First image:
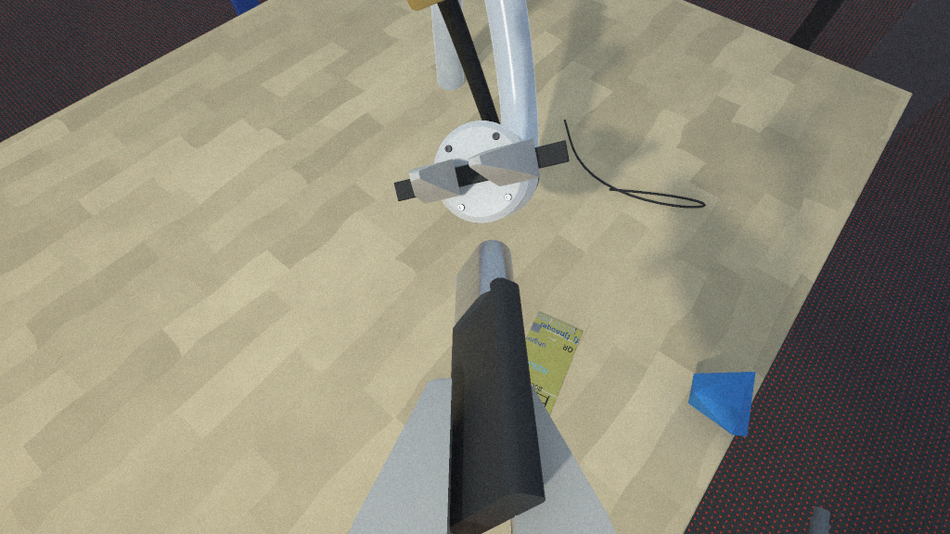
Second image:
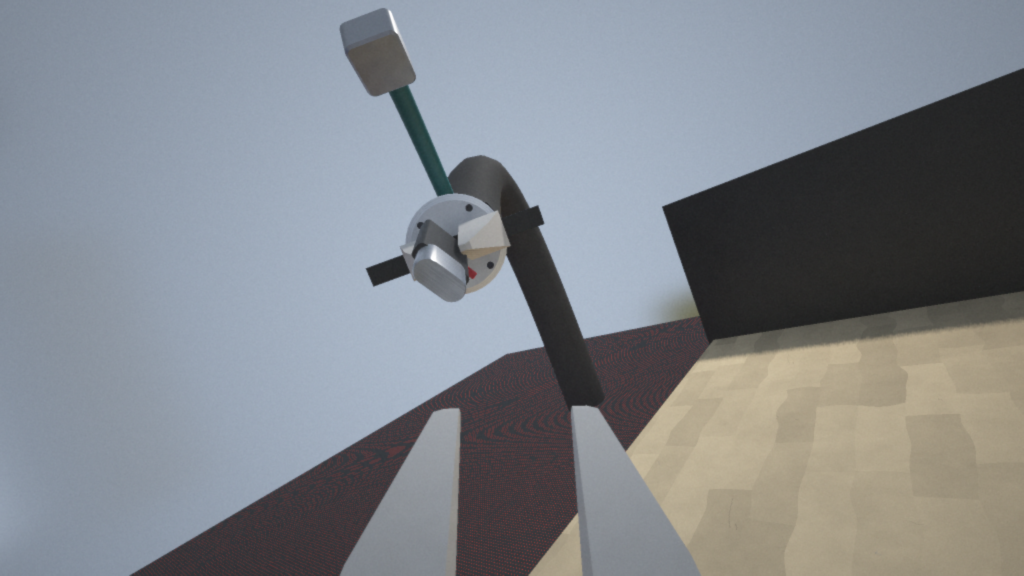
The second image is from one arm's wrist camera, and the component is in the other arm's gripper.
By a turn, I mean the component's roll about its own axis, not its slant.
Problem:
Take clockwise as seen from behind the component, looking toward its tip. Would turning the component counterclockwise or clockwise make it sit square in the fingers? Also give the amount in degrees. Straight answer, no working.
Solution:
31 degrees counterclockwise
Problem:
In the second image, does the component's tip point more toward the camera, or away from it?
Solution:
Toward
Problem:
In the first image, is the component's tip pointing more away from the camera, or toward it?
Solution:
Away
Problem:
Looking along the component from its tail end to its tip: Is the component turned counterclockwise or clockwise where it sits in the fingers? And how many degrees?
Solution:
31 degrees clockwise
